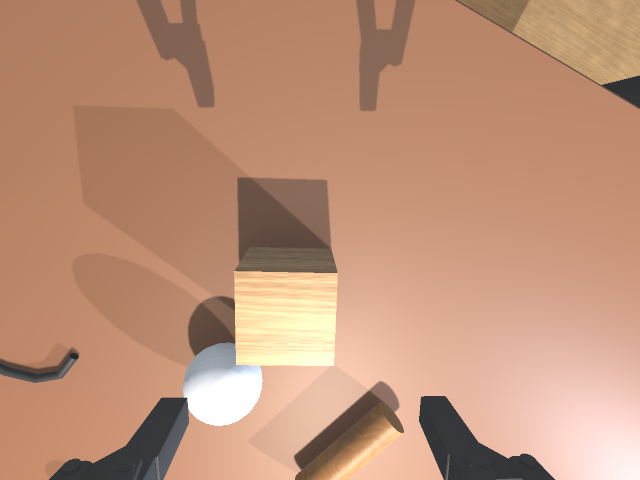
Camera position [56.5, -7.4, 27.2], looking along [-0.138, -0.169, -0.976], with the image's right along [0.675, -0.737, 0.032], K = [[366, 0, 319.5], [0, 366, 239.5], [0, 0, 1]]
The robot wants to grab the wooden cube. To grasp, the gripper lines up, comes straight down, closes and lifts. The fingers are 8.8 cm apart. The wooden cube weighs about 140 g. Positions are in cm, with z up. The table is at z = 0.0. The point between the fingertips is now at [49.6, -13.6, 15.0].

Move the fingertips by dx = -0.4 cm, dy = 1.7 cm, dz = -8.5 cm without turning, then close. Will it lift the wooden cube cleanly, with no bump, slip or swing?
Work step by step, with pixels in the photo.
Open fingertips: [206, 302] and [353, 303]
Their height above the table: 6.4 cm
Way in: clear.
Between the pads: nothing. They close 0.2 cm short of it.
Answer: No.
